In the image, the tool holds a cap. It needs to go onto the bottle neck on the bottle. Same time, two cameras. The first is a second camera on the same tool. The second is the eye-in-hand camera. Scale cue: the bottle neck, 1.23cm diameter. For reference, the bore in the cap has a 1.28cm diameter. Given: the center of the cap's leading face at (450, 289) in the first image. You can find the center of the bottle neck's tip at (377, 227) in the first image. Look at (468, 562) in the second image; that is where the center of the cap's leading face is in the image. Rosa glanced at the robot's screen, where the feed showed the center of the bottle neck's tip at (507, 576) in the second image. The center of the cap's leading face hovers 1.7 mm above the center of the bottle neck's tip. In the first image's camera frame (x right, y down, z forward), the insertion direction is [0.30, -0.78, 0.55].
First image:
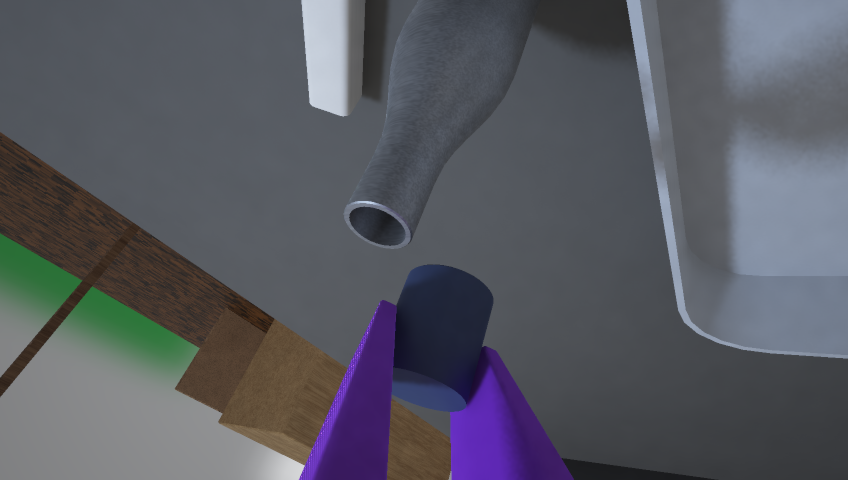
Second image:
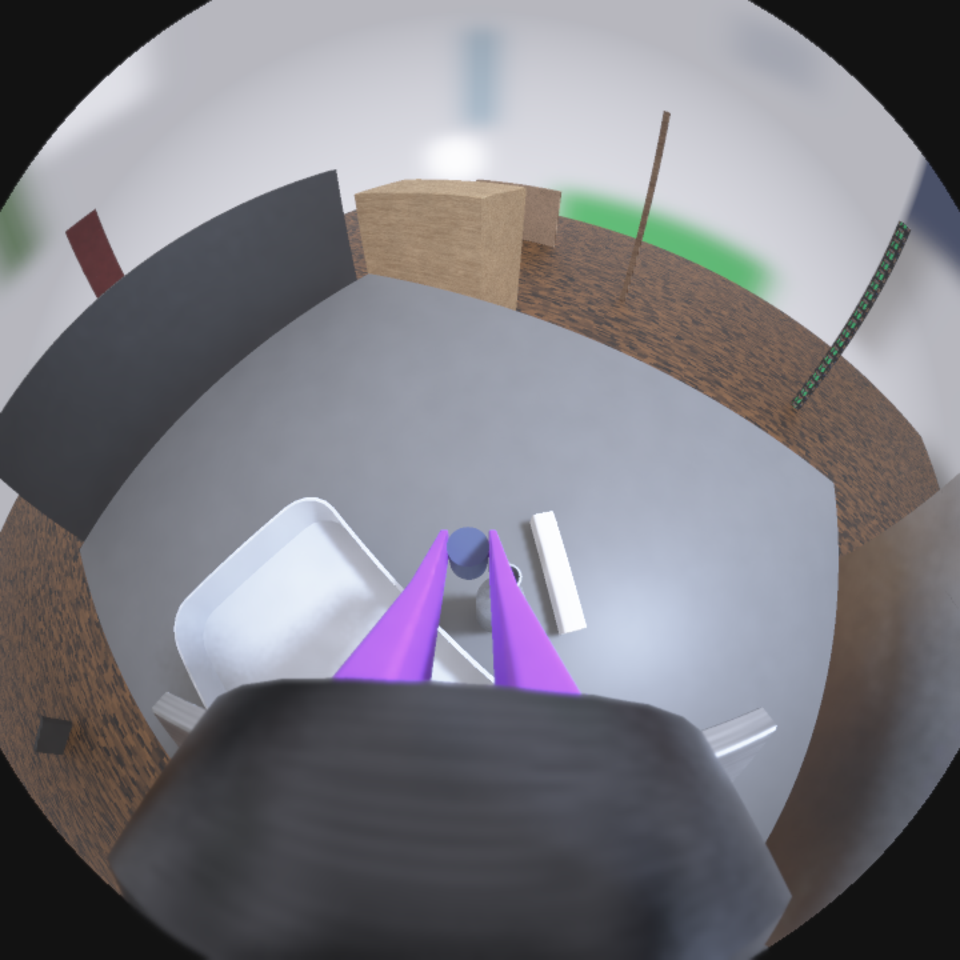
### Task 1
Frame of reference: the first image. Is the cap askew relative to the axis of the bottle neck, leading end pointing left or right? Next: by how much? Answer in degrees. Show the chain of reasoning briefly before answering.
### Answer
Leading end at (450, 289)
10 mm back along its center line: (433, 339)
If it were straight, that would be at (433, 339)
The difference has a component of 0.0 px left
At about 5.99 px/mm, that's 0.0 / 5.99 = 0.0 mm
Its tail end leans asin(0.0 / 10) = 0° that way
So: 0 deg
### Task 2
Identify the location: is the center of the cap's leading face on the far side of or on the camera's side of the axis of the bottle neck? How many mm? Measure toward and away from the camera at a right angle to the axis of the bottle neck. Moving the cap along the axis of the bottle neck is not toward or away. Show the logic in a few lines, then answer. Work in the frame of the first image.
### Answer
The first image: leading end at (450, 289), bottle neck at (377, 227)
The second image: leading end at (468, 562), bottle neck at (507, 576)
Let g be the gap along the axis, d the offset away from the first image's camera, and s the offset to the right in the first image
s ≈ 15.6 mm
In the first image it looks 4.6 mm out along the axis: 0.84 g + 0.53 d - 0.06 s = 4.6
In the second image it looks 0.8 mm out along the axis: 0.28 g + 0.87 d - 0.41 s = 0.8
Solving: g = 1.7 mm, d = 7.7 mm
So: Far side, 7.7 mm
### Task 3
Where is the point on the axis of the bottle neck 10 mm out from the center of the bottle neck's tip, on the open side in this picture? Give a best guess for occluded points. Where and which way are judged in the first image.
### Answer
(354, 276)
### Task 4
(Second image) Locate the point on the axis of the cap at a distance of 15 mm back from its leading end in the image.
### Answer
(468, 549)
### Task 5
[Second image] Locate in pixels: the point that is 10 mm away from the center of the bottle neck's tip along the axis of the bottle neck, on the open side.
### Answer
(510, 569)
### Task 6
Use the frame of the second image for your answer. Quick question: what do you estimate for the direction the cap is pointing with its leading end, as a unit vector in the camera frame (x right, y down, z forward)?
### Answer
[-0.01, 0.52, 0.85]
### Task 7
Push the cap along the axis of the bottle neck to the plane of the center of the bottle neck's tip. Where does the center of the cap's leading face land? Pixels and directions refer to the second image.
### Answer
(468, 563)
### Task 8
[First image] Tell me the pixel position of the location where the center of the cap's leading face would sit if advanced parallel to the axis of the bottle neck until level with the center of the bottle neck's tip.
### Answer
(452, 282)
